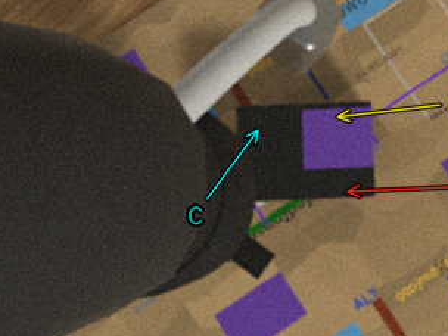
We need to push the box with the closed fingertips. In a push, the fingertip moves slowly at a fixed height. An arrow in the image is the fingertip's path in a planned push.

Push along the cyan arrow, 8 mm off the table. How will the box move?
It slides, and turns clockwise by about 20° (seen from above).
